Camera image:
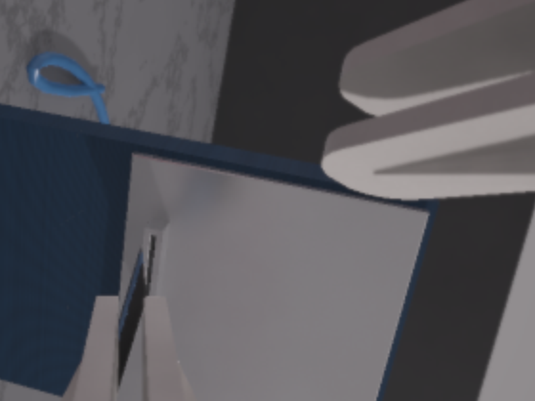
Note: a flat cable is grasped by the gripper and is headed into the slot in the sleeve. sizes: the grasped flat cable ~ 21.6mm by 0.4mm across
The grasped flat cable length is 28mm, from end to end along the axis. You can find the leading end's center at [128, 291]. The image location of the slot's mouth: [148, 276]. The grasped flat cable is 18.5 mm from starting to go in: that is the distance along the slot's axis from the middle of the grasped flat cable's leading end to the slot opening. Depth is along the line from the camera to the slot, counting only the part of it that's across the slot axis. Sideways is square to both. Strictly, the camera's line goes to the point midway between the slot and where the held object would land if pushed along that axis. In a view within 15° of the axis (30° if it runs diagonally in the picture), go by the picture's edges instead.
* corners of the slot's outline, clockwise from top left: [150, 235], [155, 236], [146, 316], [141, 315]
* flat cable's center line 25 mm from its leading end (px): [129, 344]
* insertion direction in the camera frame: [0.29, -0.38, 0.88]
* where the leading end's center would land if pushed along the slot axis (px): [151, 254]

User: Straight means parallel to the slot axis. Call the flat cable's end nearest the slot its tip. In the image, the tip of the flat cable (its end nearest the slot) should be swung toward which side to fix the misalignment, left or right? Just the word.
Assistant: right

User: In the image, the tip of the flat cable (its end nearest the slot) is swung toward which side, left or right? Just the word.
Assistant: left

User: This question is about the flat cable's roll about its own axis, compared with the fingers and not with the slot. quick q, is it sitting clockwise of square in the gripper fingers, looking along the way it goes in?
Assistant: yes

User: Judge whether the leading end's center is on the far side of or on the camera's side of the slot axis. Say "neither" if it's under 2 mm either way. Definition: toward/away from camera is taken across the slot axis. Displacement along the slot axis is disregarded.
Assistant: camera's side

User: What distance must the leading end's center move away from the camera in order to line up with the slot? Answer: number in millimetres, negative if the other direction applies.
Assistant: +6

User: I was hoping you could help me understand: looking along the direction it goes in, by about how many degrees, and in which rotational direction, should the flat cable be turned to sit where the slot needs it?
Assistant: 9° counterclockwise

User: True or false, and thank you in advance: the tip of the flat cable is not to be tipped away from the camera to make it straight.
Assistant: True

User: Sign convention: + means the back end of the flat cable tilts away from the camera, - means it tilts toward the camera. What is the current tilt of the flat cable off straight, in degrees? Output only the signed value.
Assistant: -15
